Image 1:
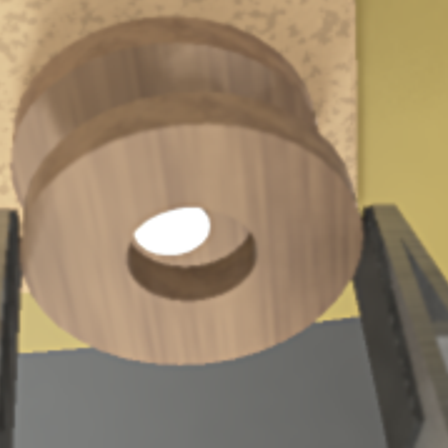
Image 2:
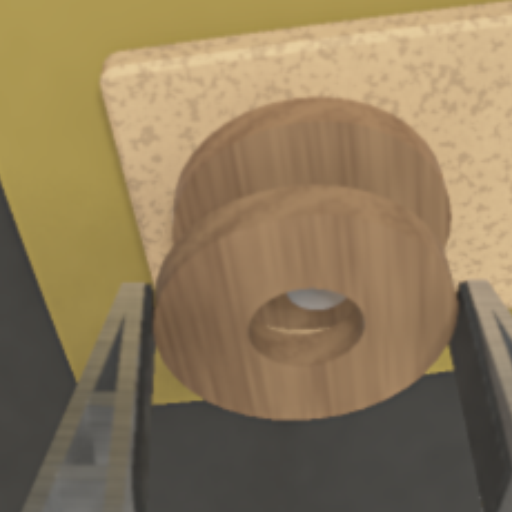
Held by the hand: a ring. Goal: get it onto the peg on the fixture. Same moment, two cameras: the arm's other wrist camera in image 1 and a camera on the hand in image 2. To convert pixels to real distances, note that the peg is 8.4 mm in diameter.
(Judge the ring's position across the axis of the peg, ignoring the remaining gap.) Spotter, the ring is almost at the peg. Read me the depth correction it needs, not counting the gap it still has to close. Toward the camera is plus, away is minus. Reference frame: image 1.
-1 mm

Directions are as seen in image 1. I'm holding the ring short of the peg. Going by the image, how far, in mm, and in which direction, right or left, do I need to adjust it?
2 mm, left

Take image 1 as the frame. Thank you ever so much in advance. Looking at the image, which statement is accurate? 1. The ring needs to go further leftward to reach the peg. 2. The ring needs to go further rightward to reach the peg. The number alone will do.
1

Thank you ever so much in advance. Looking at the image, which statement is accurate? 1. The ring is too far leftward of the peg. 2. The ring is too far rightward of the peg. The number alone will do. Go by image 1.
2
